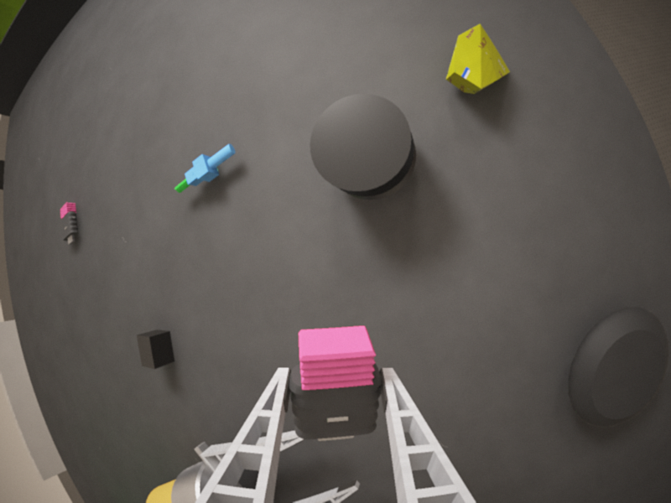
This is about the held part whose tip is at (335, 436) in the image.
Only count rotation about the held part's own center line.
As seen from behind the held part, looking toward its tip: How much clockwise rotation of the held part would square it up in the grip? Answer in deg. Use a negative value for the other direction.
6.7
